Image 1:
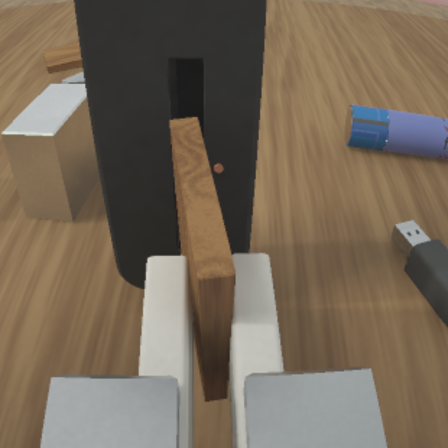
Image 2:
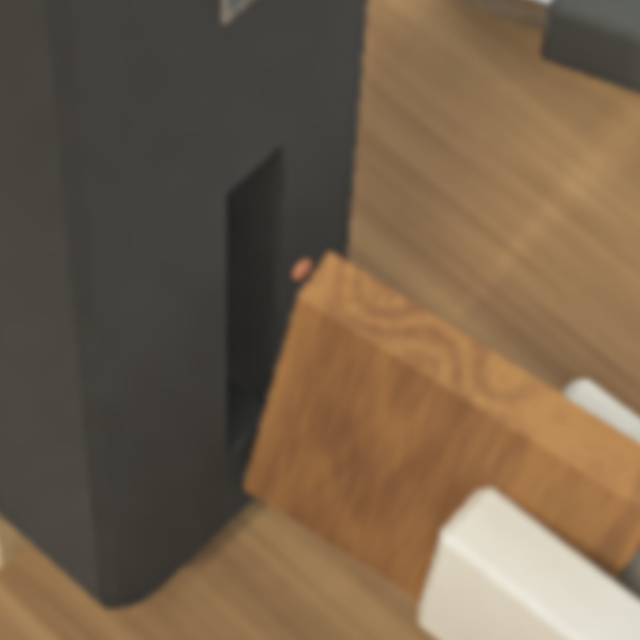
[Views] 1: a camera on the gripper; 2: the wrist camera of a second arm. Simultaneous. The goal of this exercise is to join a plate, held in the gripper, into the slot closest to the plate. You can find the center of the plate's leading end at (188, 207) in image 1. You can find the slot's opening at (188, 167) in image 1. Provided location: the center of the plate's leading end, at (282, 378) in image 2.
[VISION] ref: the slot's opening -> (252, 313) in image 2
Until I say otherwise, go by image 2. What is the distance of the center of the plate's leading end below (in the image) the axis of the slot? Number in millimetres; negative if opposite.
2.9

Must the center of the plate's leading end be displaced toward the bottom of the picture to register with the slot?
No

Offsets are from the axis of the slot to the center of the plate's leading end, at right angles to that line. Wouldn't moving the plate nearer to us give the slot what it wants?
Yes

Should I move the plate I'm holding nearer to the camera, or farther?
I should move it nearer.

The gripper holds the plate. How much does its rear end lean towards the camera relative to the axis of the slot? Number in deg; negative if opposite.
-11

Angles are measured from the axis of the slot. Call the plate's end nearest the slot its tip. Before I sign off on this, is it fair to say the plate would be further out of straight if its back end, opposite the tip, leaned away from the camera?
Yes

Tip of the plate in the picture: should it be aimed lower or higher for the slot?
higher

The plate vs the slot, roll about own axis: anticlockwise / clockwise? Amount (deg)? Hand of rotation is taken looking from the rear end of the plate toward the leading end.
1° anticlockwise

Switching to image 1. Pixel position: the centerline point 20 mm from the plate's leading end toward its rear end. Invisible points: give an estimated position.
(203, 283)

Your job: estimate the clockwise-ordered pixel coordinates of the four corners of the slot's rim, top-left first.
(168, 59), (203, 59), (204, 250), (178, 249)

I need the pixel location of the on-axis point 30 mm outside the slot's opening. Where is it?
(176, 270)

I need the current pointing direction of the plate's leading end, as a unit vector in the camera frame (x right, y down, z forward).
[-0.15, -0.77, 0.62]

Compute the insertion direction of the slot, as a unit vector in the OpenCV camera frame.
[0.04, -0.69, 0.72]

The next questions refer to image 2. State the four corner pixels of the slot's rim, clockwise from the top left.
(229, 193), (282, 144), (273, 413), (227, 457)

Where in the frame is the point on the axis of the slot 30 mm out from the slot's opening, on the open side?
(506, 520)

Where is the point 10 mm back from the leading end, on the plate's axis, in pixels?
(374, 436)

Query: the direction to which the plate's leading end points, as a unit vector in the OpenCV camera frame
[-0.84, -0.52, 0.14]

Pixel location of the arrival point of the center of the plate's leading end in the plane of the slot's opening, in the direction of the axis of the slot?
(252, 354)

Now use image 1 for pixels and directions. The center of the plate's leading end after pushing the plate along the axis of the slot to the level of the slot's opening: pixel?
(190, 196)
